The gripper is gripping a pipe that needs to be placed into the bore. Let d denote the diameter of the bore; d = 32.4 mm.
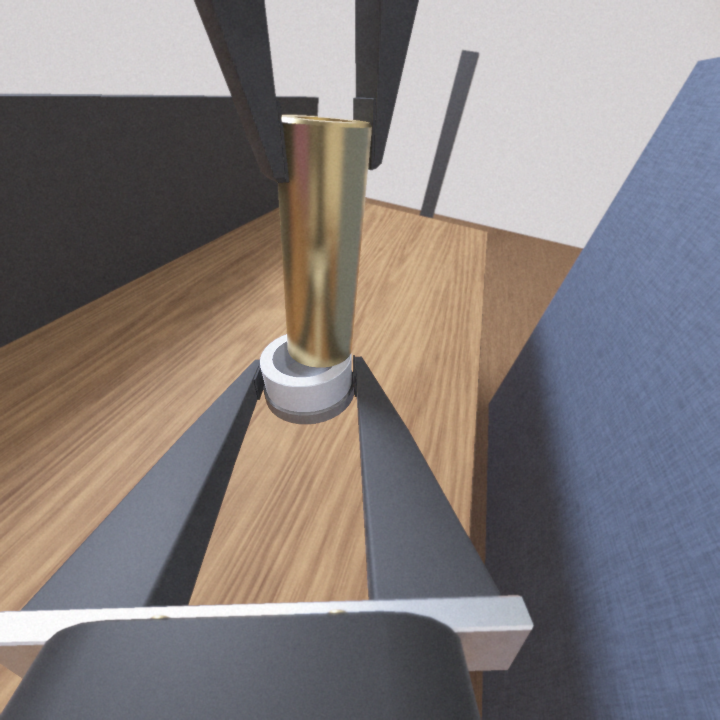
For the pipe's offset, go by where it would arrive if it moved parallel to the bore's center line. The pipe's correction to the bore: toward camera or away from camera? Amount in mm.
Toward camera, 2.5 mm.
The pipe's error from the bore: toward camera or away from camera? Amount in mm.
Away from camera, 2.5 mm.
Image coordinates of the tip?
[320, 347]
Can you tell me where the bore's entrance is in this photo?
[305, 355]
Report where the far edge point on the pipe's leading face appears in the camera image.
[317, 329]
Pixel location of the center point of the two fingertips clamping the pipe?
[324, 173]
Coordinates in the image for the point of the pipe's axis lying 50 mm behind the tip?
[321, 244]
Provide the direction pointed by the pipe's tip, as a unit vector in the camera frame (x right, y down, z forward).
[-0.07, 0.78, 0.62]
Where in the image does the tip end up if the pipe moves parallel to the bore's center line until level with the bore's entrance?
[320, 350]
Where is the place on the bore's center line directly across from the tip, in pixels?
[305, 351]
